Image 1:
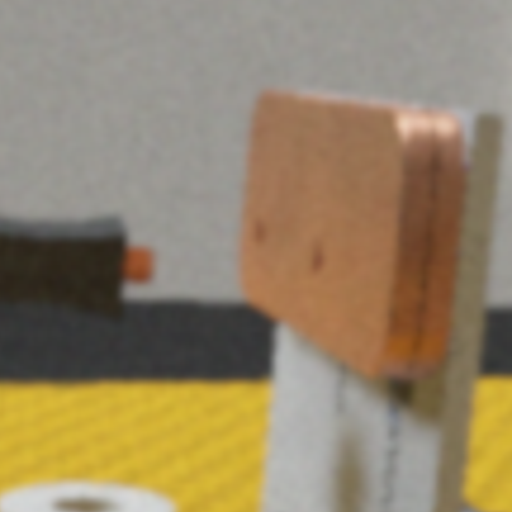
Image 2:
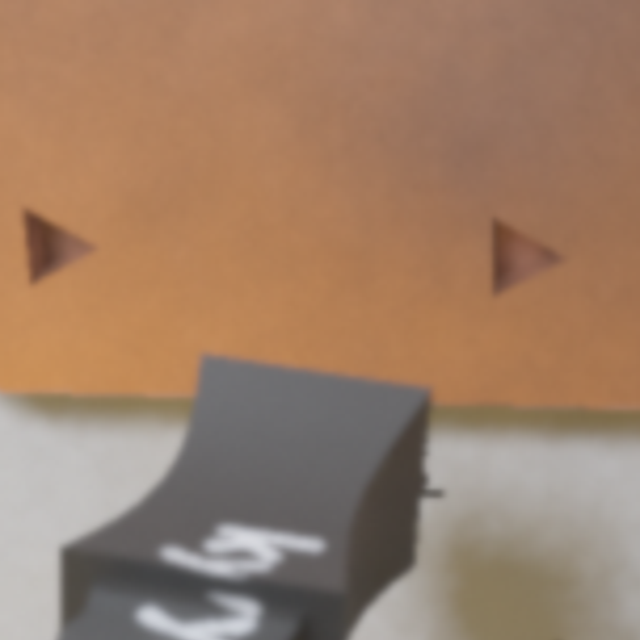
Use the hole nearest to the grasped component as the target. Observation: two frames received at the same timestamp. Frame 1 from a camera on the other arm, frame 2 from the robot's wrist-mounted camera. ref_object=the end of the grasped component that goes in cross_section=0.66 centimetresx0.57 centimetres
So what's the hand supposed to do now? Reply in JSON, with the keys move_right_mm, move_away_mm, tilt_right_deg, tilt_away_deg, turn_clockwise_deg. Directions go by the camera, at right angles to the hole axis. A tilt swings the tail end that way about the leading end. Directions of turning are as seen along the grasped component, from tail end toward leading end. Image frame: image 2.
{"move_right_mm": 11.5, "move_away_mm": -8.4, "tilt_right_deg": 4, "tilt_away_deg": -1, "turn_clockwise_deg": -6}

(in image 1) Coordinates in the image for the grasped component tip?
[152, 268]

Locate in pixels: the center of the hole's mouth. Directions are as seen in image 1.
[317, 258]

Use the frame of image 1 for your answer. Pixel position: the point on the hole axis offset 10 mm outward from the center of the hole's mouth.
[261, 254]

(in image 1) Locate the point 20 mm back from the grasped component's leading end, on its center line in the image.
[32, 260]

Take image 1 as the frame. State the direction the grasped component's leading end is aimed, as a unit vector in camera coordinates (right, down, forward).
[0.93, 0.05, 0.37]

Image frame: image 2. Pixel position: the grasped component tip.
[325, 431]

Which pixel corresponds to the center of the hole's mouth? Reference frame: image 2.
[517, 258]

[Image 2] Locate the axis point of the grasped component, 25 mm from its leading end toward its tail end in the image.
[238, 597]

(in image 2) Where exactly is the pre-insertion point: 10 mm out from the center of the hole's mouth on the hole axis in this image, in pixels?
[510, 299]

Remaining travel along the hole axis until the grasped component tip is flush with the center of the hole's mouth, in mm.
25.7 mm

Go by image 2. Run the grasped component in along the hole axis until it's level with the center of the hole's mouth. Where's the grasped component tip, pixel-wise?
[369, 308]

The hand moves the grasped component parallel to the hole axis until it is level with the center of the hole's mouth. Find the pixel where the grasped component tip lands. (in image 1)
[294, 277]

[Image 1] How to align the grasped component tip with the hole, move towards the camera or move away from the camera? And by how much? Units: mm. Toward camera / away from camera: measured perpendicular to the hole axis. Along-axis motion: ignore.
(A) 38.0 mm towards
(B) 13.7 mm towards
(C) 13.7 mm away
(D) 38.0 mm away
B
